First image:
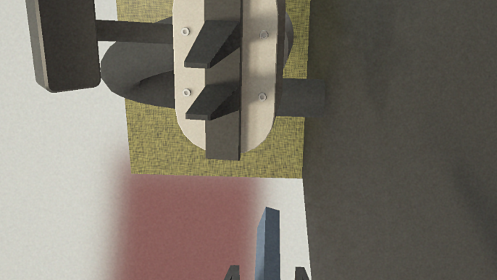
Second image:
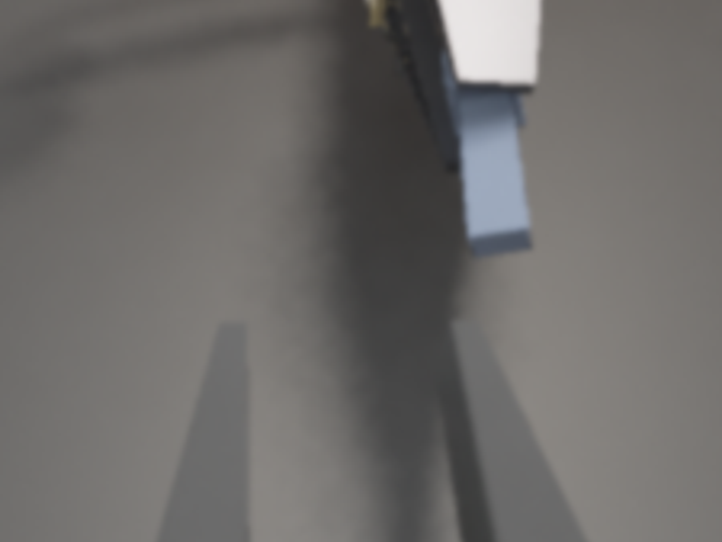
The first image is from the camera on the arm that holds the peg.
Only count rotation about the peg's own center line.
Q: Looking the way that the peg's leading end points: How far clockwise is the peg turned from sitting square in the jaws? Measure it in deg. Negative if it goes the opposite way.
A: 17
